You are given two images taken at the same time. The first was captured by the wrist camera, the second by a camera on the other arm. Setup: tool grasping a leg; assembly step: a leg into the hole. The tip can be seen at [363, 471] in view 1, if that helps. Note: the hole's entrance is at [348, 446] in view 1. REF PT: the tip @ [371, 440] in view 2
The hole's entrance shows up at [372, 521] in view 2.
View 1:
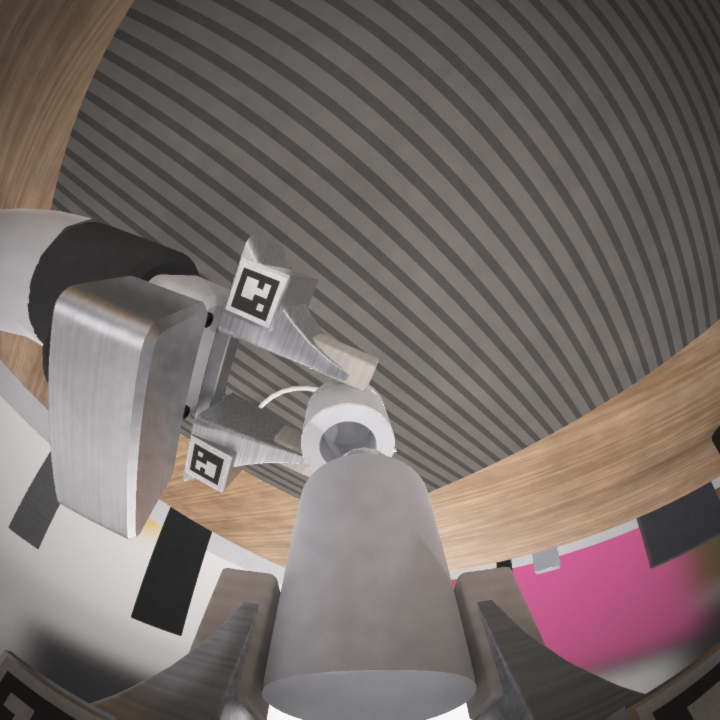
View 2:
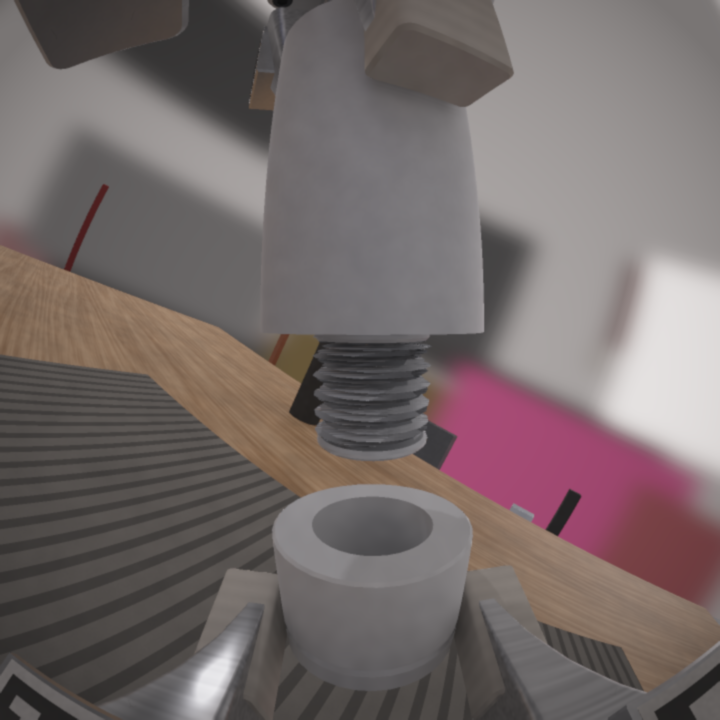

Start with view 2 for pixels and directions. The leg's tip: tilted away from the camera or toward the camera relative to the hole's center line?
away
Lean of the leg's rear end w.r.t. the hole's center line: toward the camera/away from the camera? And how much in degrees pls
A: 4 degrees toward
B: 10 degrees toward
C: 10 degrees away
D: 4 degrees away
A
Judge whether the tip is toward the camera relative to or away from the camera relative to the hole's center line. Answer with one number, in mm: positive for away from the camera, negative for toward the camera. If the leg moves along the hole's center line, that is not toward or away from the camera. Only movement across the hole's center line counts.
4.0
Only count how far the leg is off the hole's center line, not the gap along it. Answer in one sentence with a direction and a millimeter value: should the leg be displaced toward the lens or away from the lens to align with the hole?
It should be displaced 4.0 mm toward the lens.
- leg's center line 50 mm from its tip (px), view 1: [368, 639]
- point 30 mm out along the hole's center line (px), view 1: [353, 515]
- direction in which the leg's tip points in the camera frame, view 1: [0.00, -0.24, 0.97]
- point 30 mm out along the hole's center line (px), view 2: [374, 301]
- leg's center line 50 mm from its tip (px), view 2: [369, 105]
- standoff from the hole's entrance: 11.0 mm
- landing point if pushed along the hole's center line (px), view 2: [371, 508]
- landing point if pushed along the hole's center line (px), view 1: [360, 450]
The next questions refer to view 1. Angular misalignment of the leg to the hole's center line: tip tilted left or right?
right
